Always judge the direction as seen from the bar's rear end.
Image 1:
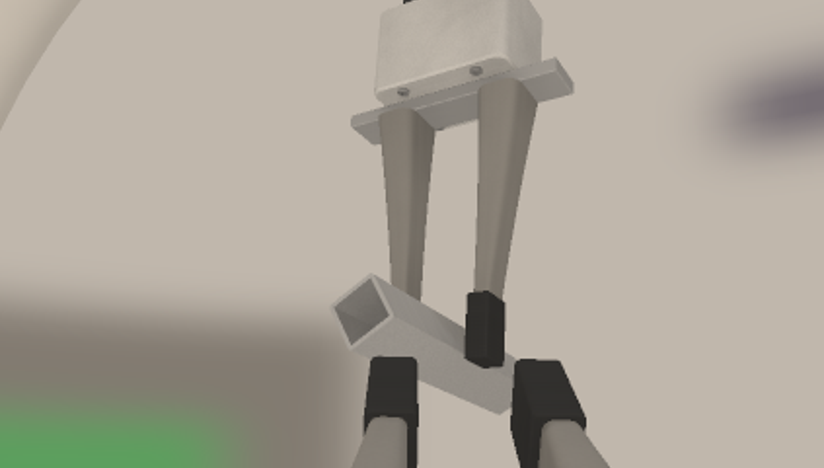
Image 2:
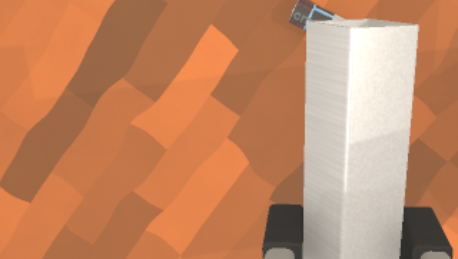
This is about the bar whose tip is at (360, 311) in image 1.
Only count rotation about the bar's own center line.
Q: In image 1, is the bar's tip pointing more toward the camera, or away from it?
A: Toward
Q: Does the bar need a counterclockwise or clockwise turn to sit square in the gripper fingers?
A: Counterclockwise
